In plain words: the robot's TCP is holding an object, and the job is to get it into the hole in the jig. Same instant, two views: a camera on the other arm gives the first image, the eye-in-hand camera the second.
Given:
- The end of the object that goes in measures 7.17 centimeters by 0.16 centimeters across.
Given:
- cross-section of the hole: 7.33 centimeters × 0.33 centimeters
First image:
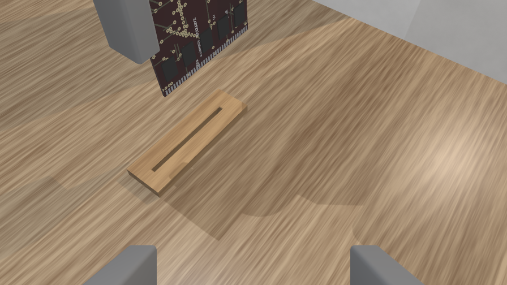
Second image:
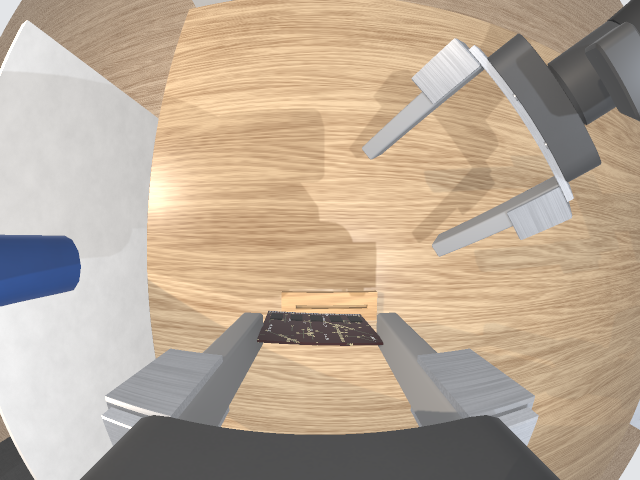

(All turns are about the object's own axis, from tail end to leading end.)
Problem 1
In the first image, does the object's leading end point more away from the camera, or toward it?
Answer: away
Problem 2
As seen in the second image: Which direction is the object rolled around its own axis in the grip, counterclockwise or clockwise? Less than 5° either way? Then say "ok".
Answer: ok
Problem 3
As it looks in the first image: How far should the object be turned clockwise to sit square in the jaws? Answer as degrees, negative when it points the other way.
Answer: -3.3
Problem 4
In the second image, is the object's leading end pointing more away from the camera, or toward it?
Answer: away
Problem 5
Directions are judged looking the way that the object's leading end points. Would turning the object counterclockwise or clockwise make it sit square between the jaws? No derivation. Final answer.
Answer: counterclockwise
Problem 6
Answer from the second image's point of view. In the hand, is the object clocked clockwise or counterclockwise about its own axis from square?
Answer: clockwise
